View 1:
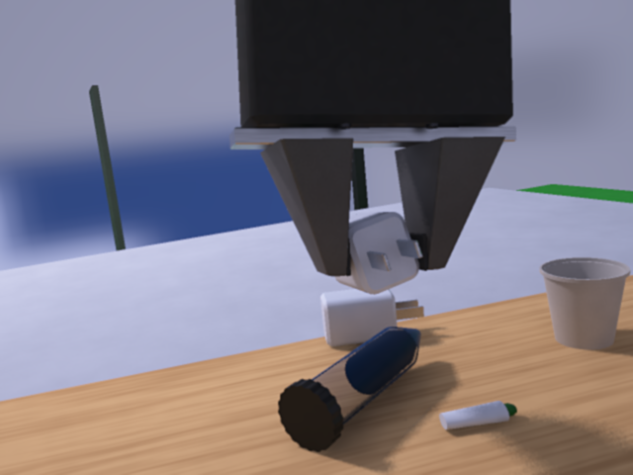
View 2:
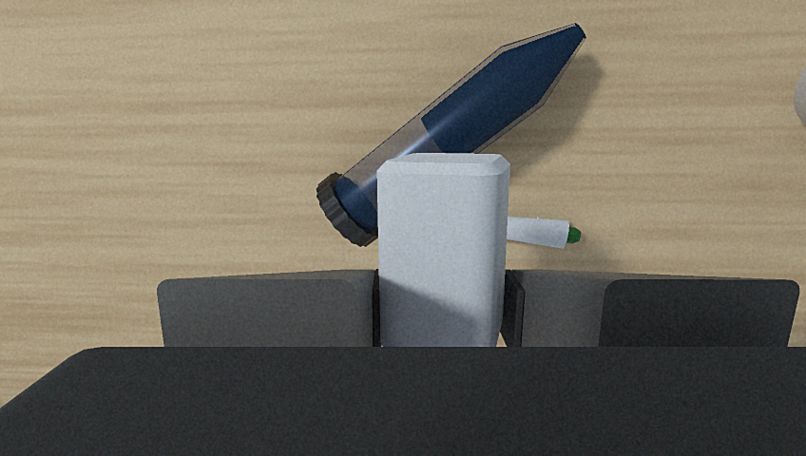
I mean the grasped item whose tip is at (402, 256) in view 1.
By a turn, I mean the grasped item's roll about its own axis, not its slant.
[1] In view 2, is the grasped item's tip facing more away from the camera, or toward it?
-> away
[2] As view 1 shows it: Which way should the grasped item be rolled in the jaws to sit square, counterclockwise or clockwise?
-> clockwise
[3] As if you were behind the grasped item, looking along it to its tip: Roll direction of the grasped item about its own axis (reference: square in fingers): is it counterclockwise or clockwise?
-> clockwise
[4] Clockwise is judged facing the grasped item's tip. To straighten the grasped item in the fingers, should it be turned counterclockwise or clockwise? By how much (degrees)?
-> clockwise, 18°
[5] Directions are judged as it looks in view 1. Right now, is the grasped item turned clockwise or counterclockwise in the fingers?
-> counterclockwise
